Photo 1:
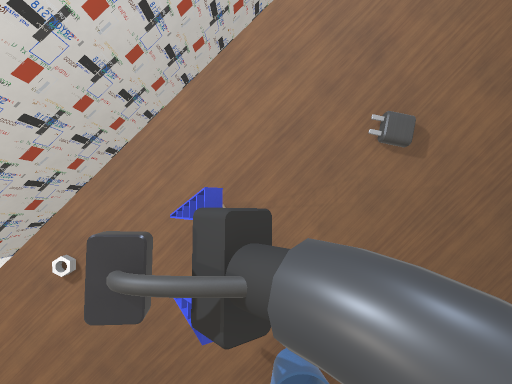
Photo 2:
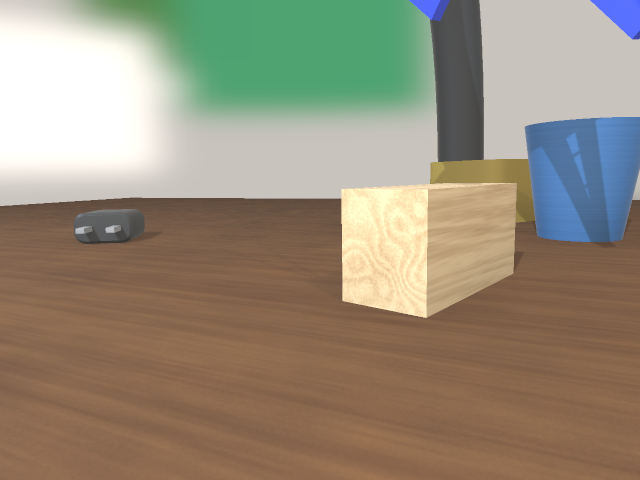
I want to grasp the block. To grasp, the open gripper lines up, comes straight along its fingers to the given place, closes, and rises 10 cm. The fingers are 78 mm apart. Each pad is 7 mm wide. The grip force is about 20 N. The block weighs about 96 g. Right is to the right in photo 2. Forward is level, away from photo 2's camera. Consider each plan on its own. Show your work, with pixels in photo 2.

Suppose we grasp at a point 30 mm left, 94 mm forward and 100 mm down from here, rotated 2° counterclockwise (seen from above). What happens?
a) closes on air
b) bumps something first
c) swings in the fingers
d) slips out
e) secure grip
Open fingertips: [338, 275] and [462, 263]
Their height above the table: -1 mm
Way in: a finger hits the table at [457, 261].
Answer: b

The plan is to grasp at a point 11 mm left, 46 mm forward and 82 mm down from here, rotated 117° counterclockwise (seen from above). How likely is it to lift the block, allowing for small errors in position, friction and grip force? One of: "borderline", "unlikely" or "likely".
Open fingertips: [394, 242] and [560, 260]
Their height above the table: 17 mm
Way in: clear.
The fingers overlap it by 40 mm from their tips.
Width at the pads: 37 mm
Once gripped, the pads press on it head-on.
Weight: about 96 g
Center of mass: [437, 236]
The pads can hold that.
Answer: likely

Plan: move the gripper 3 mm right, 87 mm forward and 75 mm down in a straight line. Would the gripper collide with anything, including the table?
Path of the gripper's tip: [550, 20] to [468, 223]
Height above the table: 99 mm to 25 mm
After 79 mm, a finger hits the block at [408, 186].
Answer: Yes

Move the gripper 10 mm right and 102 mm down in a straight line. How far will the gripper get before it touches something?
Path of the gripper's tip: [550, 20] to [564, 324]
Height above the table: 99 mm to -3 mm
After 67 mm, a finger hits the block at [427, 189].
Answer: About 67 mm

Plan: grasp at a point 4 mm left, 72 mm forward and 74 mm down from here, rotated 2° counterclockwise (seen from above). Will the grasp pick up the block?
Open fingertips: [395, 229] and [526, 221]
Their height above the table: 25 mm
Way in: a finger hits the block at [395, 217].
Answer: No.

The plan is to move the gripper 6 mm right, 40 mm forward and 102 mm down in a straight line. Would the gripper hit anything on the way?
Path of the gripper's tip: [550, 20] to [508, 296]
Height above the table: 99 mm to -2 mm
After 55 mm, a finger hits the block at [432, 189].
Answer: Yes
